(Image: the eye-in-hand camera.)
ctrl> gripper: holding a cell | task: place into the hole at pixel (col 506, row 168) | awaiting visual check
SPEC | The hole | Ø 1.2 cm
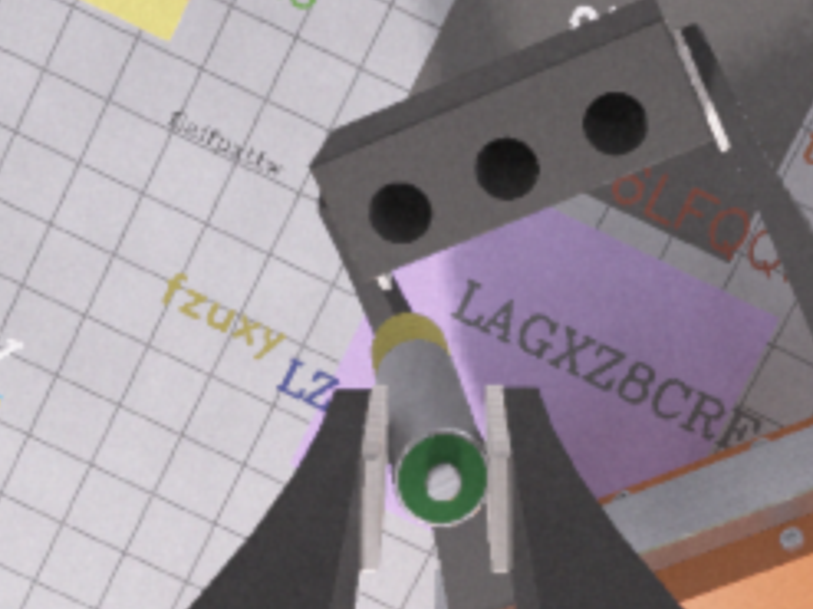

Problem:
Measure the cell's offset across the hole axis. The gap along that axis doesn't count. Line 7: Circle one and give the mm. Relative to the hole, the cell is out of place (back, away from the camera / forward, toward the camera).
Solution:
Back, away from the camera, 9 mm
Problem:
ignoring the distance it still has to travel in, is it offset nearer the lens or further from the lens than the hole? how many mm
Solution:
further from the lens, 9 mm
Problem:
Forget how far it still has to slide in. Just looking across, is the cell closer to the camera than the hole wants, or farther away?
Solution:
farther away
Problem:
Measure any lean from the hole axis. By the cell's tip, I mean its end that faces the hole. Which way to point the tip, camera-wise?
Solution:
Toward the camera.
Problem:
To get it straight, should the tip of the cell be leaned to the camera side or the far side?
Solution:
Lean it 8° to the camera side.
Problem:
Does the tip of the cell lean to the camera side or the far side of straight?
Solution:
It leans to the far side, by 8°.
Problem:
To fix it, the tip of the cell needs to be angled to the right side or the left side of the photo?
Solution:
It needs to be angled to the right side.
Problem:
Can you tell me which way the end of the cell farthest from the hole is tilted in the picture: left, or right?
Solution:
Right
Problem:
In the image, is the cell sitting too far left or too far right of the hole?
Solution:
Left
